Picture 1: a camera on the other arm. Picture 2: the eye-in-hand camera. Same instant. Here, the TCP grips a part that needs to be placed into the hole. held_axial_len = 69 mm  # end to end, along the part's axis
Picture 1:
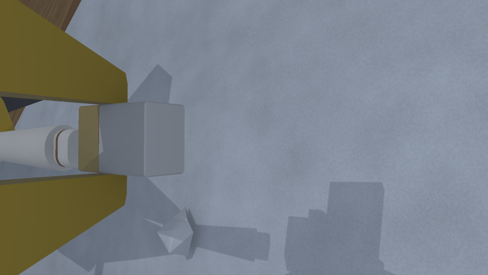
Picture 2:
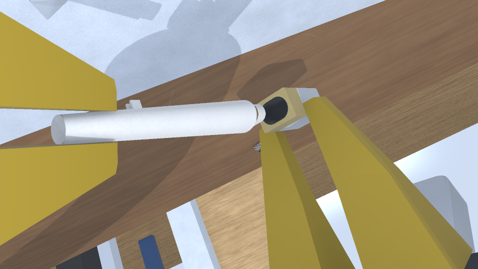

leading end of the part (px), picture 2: (254, 115)
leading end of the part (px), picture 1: (78, 148)
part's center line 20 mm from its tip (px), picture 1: (40, 147)
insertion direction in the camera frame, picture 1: [0.82, 0.00, -0.57]
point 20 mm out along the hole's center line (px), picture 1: (57, 138)
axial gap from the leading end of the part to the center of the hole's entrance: 9.0 mm

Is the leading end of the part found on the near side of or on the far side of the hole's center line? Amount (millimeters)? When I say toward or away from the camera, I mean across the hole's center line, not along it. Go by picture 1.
near side, 0.3 mm

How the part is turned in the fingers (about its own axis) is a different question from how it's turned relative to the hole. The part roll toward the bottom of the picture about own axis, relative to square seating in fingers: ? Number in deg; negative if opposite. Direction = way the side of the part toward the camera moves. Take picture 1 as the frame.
-24
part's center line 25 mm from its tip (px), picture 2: (205, 119)
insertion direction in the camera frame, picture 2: [0.65, -0.08, 0.76]
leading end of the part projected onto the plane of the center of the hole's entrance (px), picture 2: (269, 114)
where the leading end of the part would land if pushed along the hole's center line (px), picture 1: (98, 149)
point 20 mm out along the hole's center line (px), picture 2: (239, 112)

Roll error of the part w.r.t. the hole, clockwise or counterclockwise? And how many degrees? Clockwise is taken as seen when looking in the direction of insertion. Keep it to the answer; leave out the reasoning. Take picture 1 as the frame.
0 degrees
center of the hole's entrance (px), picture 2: (274, 110)
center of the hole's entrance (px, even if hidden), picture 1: (100, 138)

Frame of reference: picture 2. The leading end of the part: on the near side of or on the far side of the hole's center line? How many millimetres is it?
far side, 2.3 mm
